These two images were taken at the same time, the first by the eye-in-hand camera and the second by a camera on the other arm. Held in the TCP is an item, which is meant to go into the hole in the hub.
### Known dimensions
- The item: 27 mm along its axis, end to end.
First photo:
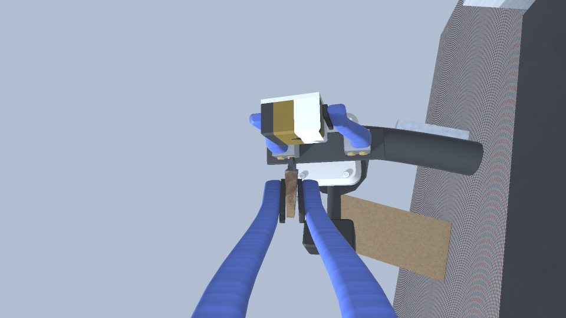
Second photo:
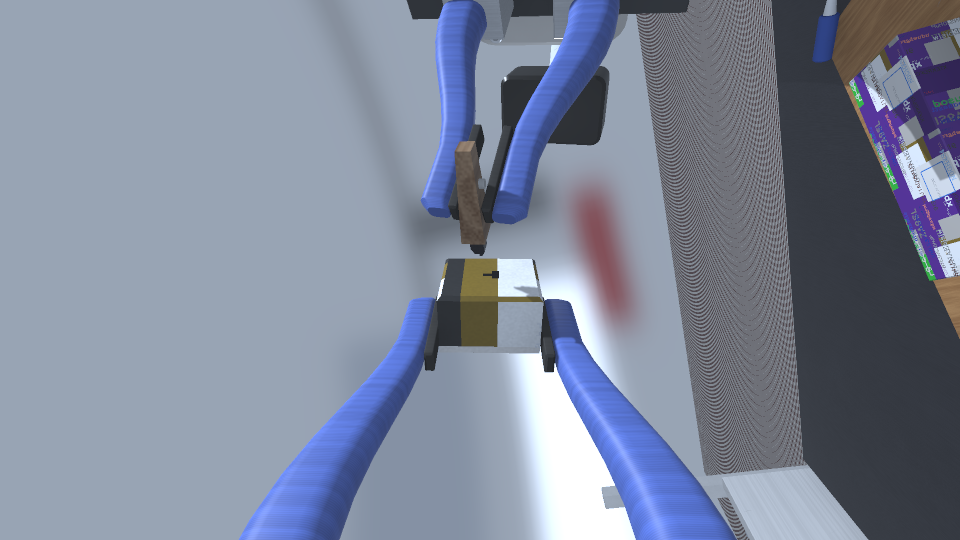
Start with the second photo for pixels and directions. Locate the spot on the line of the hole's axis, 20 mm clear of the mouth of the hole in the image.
(491, 200)
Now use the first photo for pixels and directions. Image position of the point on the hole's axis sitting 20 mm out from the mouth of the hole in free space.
(297, 183)
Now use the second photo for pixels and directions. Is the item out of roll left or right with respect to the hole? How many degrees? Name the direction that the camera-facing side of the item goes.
Can't tell exactly from this view: probably between 36° left and 4° left. A closer look or another angle would help.
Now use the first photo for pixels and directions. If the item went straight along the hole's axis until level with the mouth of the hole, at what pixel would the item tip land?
(291, 141)
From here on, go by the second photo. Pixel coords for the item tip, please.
(479, 253)
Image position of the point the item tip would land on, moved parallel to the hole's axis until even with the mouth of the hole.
(479, 280)
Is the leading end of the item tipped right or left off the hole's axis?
right
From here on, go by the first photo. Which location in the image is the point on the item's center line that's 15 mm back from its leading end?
(291, 189)
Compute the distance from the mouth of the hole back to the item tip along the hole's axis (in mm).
7.6
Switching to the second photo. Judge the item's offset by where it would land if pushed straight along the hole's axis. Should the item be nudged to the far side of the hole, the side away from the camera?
Yes
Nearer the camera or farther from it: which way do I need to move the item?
Farther from it.
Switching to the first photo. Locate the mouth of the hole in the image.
(296, 139)
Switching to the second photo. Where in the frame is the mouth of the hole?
(491, 274)
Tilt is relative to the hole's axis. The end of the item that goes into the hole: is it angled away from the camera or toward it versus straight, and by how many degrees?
Away from the camera, 13°
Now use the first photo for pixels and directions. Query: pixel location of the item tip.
(292, 157)
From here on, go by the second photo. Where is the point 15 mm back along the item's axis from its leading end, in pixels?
(471, 199)
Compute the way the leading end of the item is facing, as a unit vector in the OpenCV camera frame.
[0.10, 0.77, 0.63]
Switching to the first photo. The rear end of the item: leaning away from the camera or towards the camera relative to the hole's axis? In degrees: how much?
14° away
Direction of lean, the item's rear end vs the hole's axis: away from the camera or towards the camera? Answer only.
away
